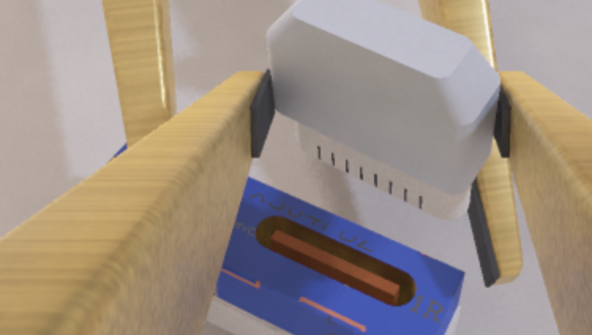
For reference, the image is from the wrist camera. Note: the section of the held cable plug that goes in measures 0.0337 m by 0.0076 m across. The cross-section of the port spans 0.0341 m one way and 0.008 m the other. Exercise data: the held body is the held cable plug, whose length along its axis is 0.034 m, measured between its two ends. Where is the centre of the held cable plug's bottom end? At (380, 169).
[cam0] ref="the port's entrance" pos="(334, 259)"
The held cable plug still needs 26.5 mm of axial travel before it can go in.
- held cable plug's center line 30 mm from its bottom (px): (380, 46)
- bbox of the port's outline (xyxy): [248, 210, 421, 312]
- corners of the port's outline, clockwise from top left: (269, 210), (421, 278), (404, 312), (248, 240)
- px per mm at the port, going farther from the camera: 4.5
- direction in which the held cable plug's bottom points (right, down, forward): [0.00, 0.74, 0.67]
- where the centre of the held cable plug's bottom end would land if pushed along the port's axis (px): (372, 257)
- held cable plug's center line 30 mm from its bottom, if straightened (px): (392, 43)
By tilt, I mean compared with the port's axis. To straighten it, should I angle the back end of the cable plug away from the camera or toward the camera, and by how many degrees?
Away from the camera, 1.6 degrees
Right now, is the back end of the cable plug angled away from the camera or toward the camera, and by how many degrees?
Toward the camera, 1.6 degrees
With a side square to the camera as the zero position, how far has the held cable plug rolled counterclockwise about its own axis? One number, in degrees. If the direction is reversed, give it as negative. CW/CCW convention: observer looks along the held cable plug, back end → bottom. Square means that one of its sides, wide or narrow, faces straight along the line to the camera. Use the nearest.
-31.2
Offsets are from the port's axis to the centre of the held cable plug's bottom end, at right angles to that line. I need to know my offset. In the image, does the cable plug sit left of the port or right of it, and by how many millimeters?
Right of it, 7.3 mm
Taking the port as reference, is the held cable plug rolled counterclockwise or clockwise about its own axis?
clockwise
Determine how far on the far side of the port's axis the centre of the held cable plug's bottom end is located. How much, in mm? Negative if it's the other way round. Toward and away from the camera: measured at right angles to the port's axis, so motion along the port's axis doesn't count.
1.0
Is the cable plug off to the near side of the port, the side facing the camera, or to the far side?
far
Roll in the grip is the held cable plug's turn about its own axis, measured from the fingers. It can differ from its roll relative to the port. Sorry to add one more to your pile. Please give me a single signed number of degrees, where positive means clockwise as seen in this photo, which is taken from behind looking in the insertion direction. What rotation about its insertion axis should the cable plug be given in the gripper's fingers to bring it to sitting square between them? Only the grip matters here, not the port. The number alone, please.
-31.2
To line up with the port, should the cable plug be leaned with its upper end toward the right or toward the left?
Its upper end should be leaned toward the right.
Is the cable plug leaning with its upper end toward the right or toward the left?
Its upper end is leaning toward the left.
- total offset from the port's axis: 7.4 mm
